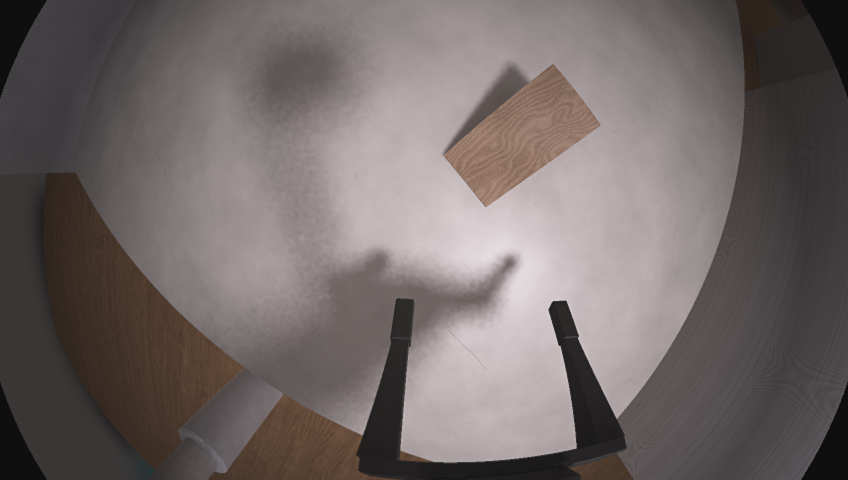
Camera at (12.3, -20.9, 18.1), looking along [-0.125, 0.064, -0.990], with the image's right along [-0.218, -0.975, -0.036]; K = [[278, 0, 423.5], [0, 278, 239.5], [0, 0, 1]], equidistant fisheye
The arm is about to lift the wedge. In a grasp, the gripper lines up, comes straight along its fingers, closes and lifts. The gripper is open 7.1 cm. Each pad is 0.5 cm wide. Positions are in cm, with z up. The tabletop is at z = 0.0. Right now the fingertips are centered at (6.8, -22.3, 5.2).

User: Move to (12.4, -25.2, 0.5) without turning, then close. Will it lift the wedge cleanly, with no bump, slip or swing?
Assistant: No.
